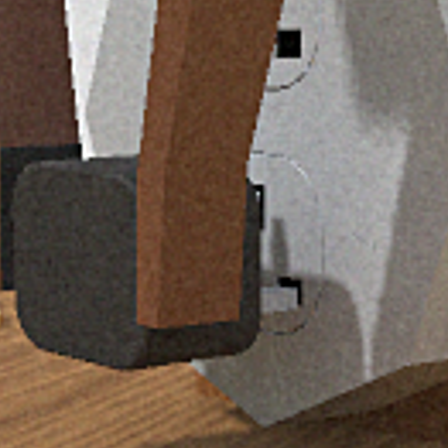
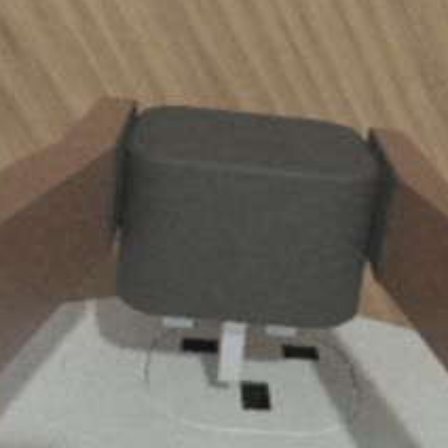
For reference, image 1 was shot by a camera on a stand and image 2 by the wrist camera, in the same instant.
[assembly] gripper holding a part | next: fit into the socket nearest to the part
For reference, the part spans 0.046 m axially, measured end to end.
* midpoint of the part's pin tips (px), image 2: [228, 351]
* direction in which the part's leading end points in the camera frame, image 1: [0.72, -0.15, 0.67]
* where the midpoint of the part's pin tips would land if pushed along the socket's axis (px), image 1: [273, 244]
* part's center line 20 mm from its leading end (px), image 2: [239, 262]
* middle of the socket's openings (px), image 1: [256, 242]
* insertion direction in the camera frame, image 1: [0.73, -0.13, 0.67]
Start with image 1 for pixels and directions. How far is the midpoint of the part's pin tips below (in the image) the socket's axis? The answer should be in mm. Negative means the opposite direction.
+0.6
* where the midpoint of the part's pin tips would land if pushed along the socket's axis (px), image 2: [225, 372]
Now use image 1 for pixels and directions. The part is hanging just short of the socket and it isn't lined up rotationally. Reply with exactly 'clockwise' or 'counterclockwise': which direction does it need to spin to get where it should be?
counterclockwise
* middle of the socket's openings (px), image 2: [253, 373]
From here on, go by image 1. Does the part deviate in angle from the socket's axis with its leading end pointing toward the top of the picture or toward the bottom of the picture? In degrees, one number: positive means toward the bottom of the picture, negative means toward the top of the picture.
-1.1
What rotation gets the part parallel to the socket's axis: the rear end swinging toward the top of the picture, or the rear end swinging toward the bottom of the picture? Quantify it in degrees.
1.1° up
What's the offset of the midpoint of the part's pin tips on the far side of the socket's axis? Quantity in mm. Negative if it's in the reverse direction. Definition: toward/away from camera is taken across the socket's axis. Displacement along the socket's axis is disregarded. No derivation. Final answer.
-5.6
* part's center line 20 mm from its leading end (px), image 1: [180, 254]
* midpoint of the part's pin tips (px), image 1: [255, 245]
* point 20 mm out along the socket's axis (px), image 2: [265, 287]
